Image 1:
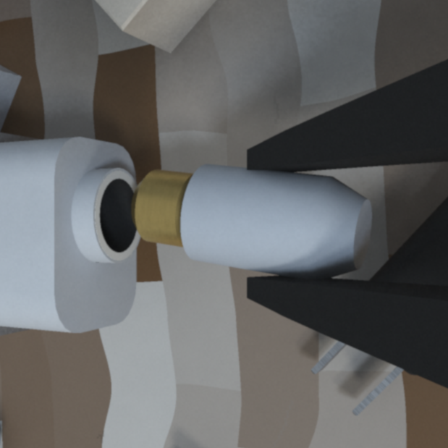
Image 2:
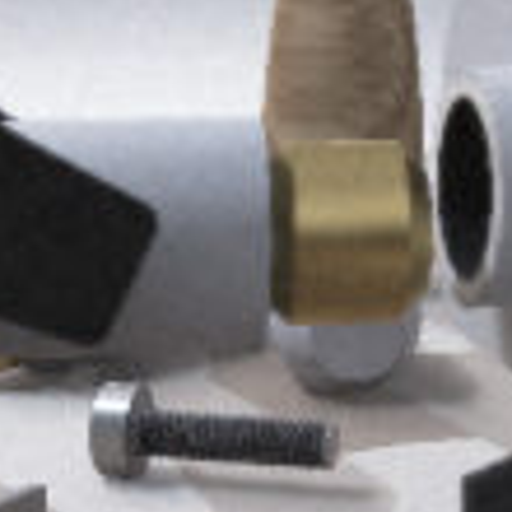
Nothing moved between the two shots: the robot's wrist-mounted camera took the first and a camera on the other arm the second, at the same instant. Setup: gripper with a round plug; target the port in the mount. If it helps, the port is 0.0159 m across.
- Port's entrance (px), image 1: x=119, y=215
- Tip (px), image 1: x=144, y=204
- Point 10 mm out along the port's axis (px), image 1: x=160, y=215
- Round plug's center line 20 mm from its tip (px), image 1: x=229, y=216
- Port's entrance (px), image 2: x=464, y=189
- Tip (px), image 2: x=422, y=231
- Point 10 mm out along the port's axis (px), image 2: x=351, y=194
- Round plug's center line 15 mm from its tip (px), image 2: x=247, y=235
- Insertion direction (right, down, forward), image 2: [0.99, -0.07, 0.15]
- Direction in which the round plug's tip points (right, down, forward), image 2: [1.00, -0.03, 0.03]
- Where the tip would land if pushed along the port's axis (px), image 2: x=472, y=229
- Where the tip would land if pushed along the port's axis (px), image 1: x=126, y=204
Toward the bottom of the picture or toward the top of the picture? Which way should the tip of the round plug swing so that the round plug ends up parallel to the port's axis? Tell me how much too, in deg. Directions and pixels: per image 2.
1° up
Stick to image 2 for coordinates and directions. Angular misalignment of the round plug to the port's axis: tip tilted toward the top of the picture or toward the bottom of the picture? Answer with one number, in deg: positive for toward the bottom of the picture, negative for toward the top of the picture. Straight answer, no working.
1
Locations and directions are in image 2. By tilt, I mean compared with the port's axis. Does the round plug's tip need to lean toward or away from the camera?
It needs to lean away from the camera.
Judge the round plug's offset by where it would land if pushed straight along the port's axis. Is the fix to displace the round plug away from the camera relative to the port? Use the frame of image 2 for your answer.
Yes
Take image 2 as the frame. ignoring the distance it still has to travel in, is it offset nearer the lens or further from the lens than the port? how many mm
nearer the lens, 1.9 mm
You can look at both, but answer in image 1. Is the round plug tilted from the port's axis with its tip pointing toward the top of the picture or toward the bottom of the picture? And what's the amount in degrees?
8° up
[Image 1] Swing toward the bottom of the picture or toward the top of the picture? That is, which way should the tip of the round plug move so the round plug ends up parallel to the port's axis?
Down
